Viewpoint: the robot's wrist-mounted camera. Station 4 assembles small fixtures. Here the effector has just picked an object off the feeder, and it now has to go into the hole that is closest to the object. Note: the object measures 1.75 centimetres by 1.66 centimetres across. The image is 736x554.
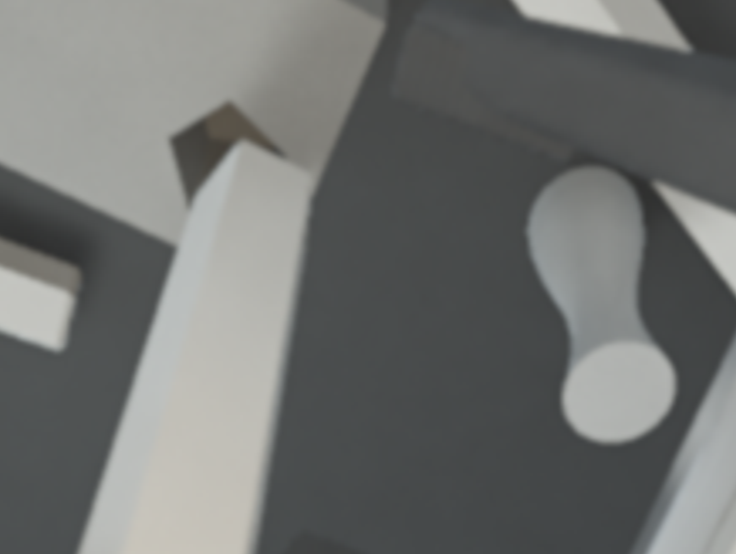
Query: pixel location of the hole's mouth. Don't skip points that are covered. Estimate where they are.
x=226, y=167
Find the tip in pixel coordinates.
x=258, y=203
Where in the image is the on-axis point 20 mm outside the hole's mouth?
x=212, y=225
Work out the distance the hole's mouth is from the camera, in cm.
20.9 cm
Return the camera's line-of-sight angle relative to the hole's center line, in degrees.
23 degrees
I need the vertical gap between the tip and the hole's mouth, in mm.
11.6 mm
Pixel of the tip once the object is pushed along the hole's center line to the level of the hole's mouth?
x=265, y=170
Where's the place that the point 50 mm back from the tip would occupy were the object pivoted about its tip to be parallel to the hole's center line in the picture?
x=224, y=384
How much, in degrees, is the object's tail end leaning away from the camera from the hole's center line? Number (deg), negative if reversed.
-1
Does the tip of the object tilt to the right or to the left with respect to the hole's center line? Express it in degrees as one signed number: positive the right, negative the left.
1
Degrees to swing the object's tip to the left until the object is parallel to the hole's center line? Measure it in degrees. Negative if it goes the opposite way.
1
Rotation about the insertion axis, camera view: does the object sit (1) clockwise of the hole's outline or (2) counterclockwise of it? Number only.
2
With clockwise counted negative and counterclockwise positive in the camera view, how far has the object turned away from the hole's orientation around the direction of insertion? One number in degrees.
+19°
